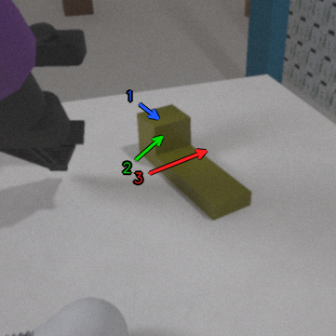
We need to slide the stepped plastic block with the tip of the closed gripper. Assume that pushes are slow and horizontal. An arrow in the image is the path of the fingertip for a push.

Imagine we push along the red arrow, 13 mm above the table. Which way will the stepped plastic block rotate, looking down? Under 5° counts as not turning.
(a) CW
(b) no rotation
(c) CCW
c
